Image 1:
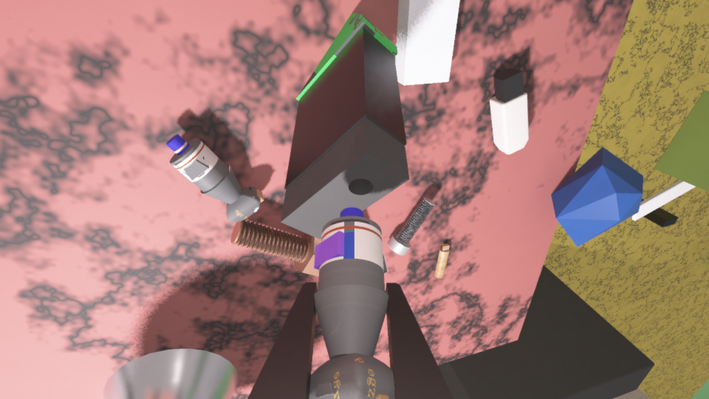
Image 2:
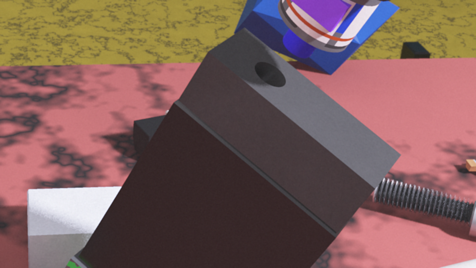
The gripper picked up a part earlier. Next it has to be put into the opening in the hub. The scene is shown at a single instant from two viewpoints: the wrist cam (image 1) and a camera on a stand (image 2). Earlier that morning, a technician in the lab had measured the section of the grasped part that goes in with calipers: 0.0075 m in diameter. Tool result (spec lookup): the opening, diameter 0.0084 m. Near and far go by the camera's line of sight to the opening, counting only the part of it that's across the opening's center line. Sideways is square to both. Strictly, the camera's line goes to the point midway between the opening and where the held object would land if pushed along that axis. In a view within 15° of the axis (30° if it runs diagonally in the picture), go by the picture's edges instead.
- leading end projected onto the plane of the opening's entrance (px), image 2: (271, 82)
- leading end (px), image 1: (351, 213)
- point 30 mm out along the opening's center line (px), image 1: (362, 267)
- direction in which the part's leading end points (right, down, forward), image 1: [0.01, -0.79, 0.61]
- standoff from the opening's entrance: 11.3 mm
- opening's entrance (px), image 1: (360, 187)
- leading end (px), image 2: (296, 47)
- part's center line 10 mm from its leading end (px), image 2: (319, 14)

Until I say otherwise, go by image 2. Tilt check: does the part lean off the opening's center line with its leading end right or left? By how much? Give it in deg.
left, 1°

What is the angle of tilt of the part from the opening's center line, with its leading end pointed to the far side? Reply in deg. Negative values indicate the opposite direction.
0
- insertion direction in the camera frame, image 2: [-0.47, 0.67, 0.57]
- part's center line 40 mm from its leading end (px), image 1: (351, 347)

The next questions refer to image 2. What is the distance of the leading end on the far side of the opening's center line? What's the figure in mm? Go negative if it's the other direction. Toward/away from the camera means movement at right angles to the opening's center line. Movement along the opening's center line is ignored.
-2.6
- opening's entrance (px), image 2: (270, 74)
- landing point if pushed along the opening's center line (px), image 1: (351, 186)

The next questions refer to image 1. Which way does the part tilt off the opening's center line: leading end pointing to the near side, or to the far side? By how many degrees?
near side, 1°

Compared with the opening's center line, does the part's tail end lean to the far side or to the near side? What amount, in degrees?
far side, 1°
